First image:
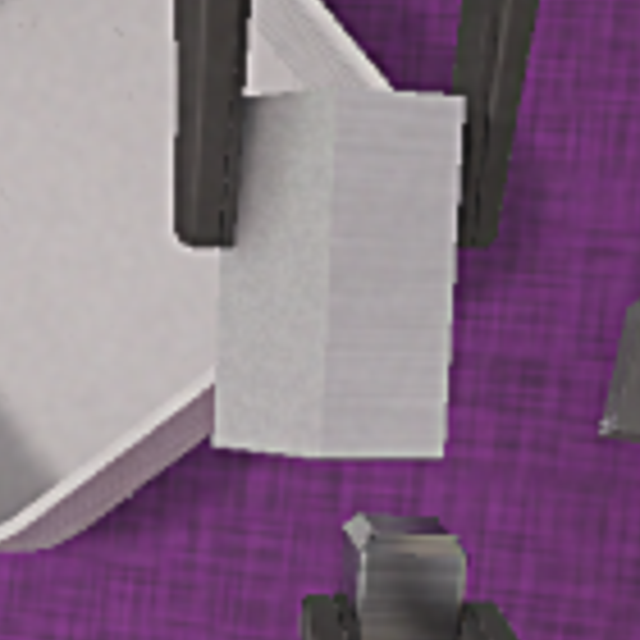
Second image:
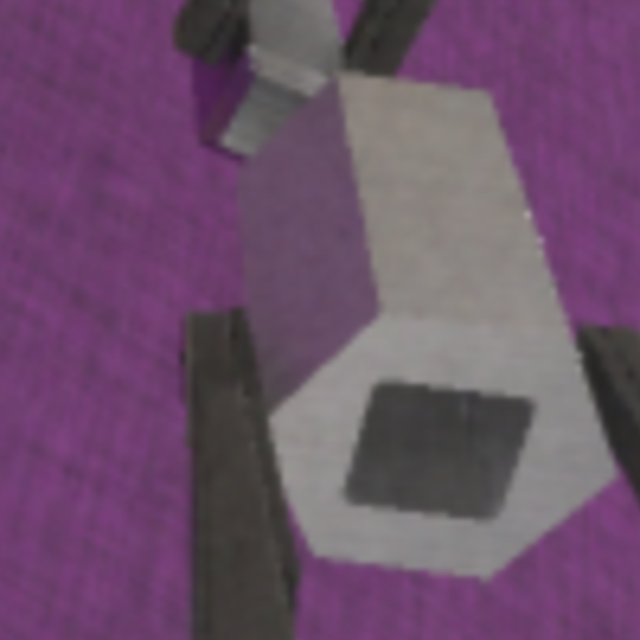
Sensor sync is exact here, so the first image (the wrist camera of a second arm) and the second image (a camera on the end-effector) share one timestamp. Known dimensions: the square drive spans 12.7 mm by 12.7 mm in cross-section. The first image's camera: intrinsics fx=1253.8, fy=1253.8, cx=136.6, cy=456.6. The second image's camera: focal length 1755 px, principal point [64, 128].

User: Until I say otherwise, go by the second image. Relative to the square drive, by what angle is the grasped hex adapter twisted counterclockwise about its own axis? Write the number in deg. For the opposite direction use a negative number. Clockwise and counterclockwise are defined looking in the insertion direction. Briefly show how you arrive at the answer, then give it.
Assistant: Across its leading end, its midline runs from [244, 173] to [519, 209]
Matched to the square drive, that would run from [257, 140] to [504, 241]
So it's rolled about 17° counterclockwise
=> 17
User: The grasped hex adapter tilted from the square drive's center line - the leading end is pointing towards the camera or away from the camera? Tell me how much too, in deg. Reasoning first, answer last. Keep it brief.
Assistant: Leading end at [382, 191]
30 mm back along its center line: [423, 385]
If it were straight, that would be at [429, 364]
The difference has a component of 19.3 px away from the camera
At about 9.86 px/mm, that's 19.3 / 9.86 = 2.0 mm
Its back end leans asin(2.0 / 30) = 4° that way, so its leading end points towards the camera
=> towards, 4°
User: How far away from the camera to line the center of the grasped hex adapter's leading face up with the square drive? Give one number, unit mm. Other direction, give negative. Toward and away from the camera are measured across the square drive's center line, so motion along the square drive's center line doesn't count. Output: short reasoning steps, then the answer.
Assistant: The second image: leading end at [382, 191], square drive at [277, 125]
The first image: leading end at [331, 446], square drive at [405, 524]
Let g be the gap along the axis, d the offset away from the second image's camera, and s the offset to the right in the second image
s ≈ 8.8 mm
In the second image it looks 8.2 mm out along the axis: 0.45 g + 0.89 d - 0.05 s = 8.2
In the first image it looks 8.3 mm out along the axis: 0.97 g + 0.14 d - 0.18 s = 8.3
Solving: g = 9.5 mm, d = 4.9 mm
=> -4.9
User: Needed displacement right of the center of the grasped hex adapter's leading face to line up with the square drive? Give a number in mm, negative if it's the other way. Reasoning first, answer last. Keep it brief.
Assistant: Leading end at [382, 191], square drive at [277, 125]
Gap along the axis ≈ 9.5 mm
Pushed straight on, it lands at [370, 147]
Its miss has a component of 86.2 px right
Scale that way ≈ 9.79 px/mm
Offset = 86.2 / 9.79 = 8.8 mm
=> -8.8
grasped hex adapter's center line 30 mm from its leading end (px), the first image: [343, 184]
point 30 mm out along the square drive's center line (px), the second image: [304, 278]
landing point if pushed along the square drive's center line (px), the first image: [325, 524]
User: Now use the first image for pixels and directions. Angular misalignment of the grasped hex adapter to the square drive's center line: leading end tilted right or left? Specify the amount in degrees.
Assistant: right, 2°
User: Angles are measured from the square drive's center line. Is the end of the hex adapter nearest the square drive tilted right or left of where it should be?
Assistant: right
